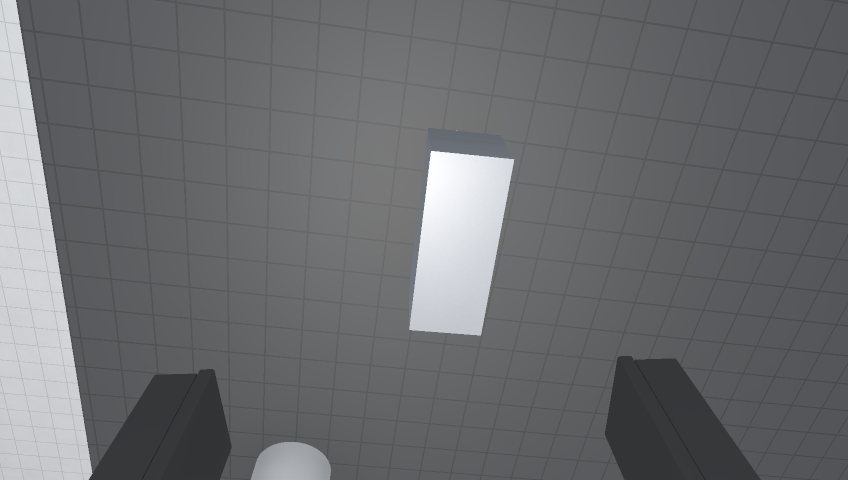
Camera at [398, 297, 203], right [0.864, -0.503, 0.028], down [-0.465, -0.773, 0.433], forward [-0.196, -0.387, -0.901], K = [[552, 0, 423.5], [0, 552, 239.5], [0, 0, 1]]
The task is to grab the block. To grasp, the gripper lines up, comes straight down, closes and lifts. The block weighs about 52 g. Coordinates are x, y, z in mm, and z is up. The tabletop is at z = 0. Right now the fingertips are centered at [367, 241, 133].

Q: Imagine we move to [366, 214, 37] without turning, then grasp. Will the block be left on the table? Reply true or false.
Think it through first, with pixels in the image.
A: Open fingertips: [358, 262] and [546, 256]
Their height above the table: 37 mm
Way in: clear.
Between the pads: nothing. They close 7 mm short of it.
Answer: true

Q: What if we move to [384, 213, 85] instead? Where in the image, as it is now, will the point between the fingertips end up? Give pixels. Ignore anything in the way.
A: [531, 318]

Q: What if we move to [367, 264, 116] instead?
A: [351, 253]

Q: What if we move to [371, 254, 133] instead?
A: [402, 340]
